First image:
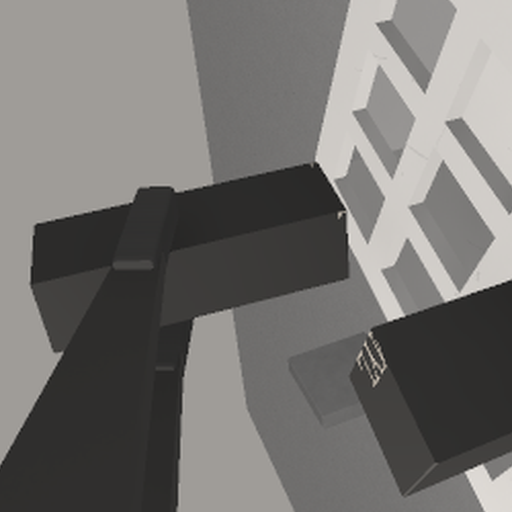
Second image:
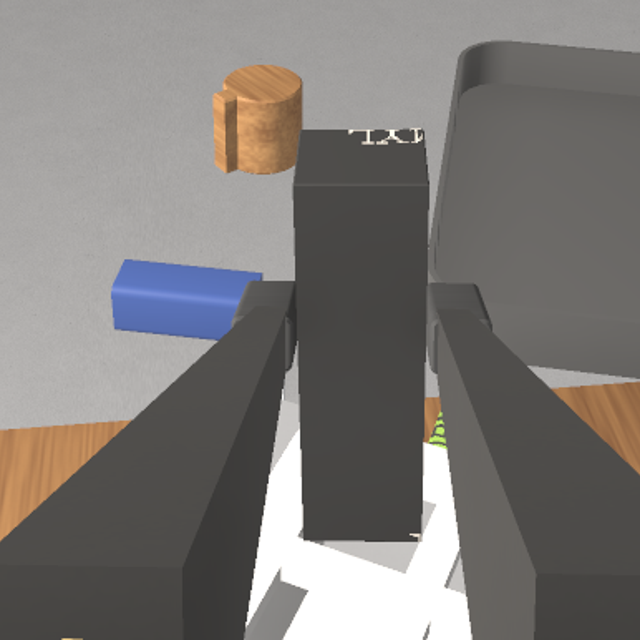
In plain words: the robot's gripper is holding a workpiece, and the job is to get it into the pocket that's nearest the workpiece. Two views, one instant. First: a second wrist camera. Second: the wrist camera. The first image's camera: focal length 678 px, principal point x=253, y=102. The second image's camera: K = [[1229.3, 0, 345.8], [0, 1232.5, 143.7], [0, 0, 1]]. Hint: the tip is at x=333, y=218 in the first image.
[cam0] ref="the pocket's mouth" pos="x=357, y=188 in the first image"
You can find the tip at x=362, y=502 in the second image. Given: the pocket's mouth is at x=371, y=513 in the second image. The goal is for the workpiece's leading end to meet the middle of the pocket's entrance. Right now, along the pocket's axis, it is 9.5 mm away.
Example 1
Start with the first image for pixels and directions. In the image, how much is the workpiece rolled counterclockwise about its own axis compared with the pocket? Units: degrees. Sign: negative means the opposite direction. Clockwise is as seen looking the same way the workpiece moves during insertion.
+21.0
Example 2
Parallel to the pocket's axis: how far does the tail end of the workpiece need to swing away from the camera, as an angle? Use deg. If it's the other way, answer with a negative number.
-6.2
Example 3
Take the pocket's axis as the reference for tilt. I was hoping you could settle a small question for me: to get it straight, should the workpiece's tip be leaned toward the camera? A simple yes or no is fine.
No
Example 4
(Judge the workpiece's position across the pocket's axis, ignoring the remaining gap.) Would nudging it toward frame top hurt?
No
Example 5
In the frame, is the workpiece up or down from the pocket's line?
It's down from the line in the frame.
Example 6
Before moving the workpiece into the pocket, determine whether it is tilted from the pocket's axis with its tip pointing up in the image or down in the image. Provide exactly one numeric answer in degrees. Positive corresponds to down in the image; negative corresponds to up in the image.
+2.4
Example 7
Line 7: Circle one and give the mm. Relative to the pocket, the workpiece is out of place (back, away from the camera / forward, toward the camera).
Forward, toward the camera, 3.4 mm
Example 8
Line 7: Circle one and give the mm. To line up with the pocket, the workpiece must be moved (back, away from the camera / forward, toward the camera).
Back, away from the camera, 3.4 mm
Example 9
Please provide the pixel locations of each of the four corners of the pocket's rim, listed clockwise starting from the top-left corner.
x=346, y=130, x=385, y=198, x=367, y=245, x=333, y=179
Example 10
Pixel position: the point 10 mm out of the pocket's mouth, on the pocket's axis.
x=320, y=198
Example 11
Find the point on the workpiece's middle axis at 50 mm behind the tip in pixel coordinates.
x=122, y=268
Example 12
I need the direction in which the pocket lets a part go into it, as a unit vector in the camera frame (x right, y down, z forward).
[0.94, -0.21, 0.27]
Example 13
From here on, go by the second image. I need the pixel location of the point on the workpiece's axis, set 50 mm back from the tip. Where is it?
x=361, y=254
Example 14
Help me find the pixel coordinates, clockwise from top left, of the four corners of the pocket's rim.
x=340, y=459, x=442, y=491, x=405, y=574, x=297, y=536
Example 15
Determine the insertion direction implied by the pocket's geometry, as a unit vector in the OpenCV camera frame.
[-0.03, 0.86, 0.51]
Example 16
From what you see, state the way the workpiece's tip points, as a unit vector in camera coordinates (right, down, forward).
[0.01, 0.91, 0.42]
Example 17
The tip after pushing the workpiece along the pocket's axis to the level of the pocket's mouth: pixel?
x=360, y=539
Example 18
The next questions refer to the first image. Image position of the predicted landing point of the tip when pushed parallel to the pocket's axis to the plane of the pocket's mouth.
x=369, y=208
